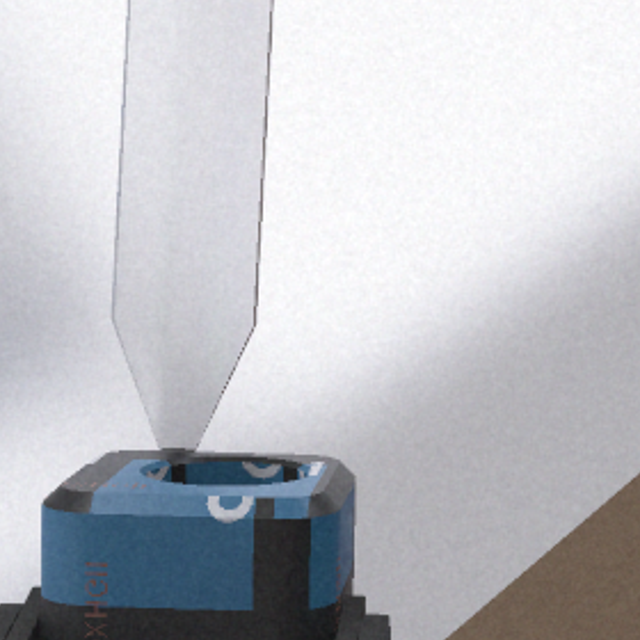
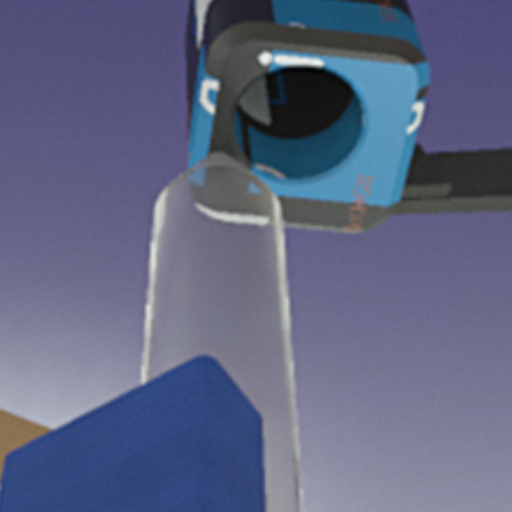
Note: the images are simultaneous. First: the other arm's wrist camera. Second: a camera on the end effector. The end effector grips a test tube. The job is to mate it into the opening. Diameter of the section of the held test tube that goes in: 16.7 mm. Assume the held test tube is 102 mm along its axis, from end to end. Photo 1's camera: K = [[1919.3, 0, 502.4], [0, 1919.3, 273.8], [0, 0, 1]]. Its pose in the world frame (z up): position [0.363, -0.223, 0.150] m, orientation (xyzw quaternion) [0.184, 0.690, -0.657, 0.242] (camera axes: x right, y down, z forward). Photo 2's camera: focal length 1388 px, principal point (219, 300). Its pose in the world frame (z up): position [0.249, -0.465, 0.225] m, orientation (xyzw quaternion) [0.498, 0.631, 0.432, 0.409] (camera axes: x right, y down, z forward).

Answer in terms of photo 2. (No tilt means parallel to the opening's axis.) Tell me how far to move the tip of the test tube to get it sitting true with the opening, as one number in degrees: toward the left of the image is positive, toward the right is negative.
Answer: 1.6°
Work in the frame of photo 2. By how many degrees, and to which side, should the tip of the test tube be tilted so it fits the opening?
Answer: 1.6° to the left
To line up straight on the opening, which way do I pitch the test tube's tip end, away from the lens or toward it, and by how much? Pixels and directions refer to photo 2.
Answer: Toward the lens, 2.3°
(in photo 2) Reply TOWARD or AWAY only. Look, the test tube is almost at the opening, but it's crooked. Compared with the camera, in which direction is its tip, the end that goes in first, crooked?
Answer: AWAY
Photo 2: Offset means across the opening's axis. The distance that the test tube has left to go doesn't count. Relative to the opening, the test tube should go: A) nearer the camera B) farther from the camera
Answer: A
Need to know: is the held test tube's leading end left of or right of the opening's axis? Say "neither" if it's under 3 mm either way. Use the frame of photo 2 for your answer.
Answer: left
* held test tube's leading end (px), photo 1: (177, 450)
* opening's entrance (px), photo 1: (227, 470)
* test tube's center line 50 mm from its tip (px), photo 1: (200, 18)
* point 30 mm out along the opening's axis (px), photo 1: (231, 199)
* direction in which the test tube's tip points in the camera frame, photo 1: [-0.06, 1.00, 0.03]
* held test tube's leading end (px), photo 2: (218, 165)
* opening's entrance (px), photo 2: (299, 125)
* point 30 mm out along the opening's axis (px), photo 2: (319, 250)
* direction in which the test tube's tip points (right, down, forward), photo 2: [0.00, -0.57, 0.82]
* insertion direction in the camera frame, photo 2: [-0.03, -0.60, 0.80]
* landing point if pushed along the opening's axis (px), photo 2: (218, 164)
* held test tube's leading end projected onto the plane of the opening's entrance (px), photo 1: (177, 453)
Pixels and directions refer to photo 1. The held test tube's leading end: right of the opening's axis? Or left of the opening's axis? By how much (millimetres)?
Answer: left, 5.6 mm
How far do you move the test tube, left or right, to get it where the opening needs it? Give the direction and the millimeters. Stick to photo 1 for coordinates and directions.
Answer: 5.6 mm right
